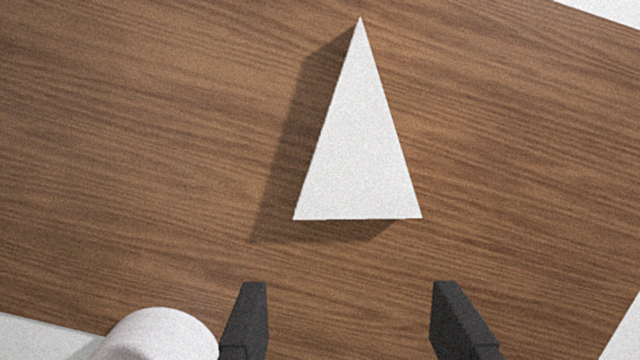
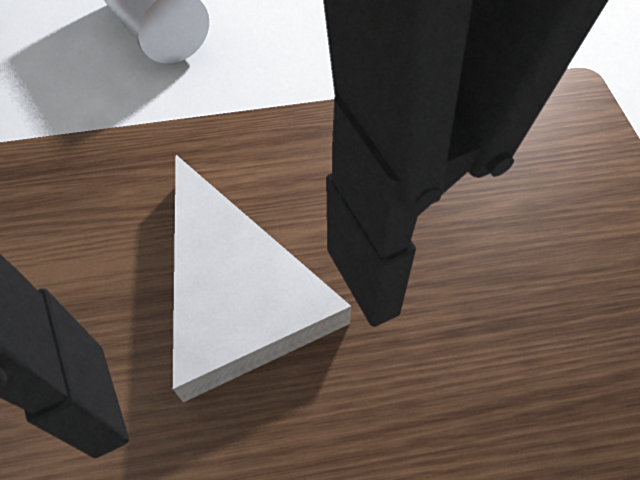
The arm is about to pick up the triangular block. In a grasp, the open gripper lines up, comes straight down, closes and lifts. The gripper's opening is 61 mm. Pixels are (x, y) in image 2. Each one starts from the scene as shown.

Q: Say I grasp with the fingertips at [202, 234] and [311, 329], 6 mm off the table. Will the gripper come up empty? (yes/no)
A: yes

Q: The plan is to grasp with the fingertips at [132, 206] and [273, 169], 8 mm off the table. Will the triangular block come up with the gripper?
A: Yes.

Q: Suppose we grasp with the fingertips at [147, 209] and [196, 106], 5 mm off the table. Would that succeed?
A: No
